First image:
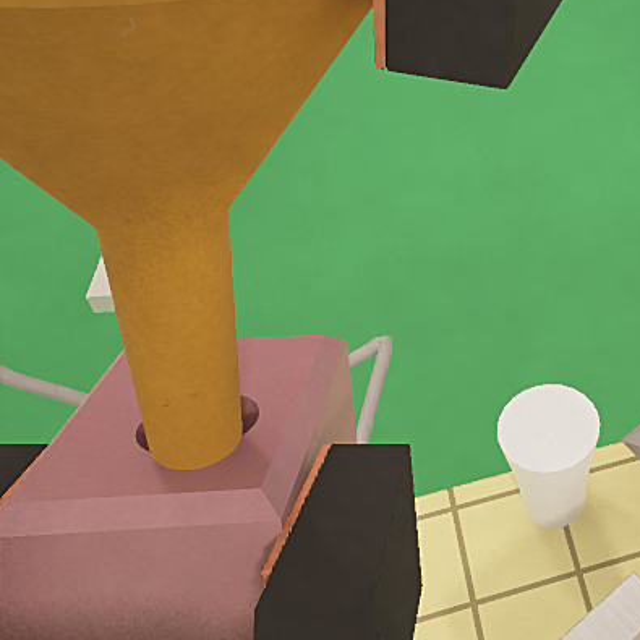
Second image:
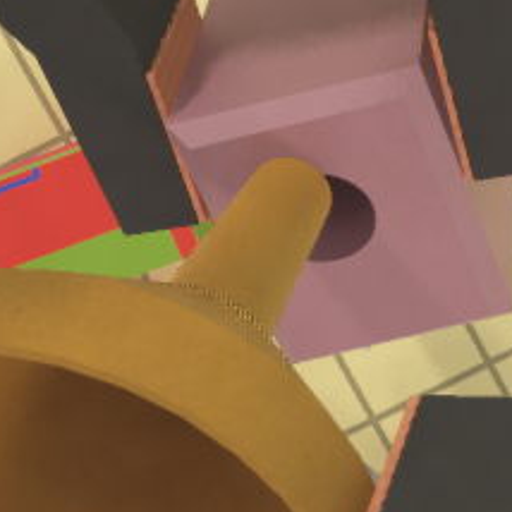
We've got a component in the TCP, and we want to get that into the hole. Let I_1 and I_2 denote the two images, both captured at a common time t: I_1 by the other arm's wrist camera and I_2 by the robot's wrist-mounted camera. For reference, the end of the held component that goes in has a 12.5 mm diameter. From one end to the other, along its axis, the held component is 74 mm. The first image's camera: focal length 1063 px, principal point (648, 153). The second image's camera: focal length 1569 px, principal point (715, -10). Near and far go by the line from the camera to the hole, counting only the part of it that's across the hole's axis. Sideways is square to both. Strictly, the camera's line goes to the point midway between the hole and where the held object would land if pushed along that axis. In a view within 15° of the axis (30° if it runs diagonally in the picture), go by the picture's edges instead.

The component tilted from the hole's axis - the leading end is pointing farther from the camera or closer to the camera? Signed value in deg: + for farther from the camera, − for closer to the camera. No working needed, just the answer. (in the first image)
13
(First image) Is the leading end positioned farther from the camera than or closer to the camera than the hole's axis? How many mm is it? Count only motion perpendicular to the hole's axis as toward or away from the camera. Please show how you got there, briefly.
The first image: leading end at (196, 437), hole at (198, 422)
The second image: leading end at (290, 194), hole at (318, 218)
Let g be the gap along the axis, d the offset away from the first image's camera, and s the offset to the right in the first image
s ≈ -0.5 mm
In the first image it looks -1.6 mm out along the axis: 0.87 g + 0.49 d = -1.6
In the second image it looks -3.8 mm across the axis (right is positive): 0.75 d - 0.66 s = -3.8
Solving: g = 1.3 mm, d = -5.5 mm
Final answer: 5.5 mm closer
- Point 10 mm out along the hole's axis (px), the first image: (187, 347)
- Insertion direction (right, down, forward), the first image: [0.00, 0.95, 0.30]
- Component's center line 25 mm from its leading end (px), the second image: (222, 305)
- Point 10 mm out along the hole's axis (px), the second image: (308, 273)
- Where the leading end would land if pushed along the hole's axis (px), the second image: (291, 188)
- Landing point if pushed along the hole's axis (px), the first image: (197, 446)
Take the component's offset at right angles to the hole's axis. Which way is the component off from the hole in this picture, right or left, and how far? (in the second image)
Left, 3.9 mm
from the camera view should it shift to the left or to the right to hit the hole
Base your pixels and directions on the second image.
to the right
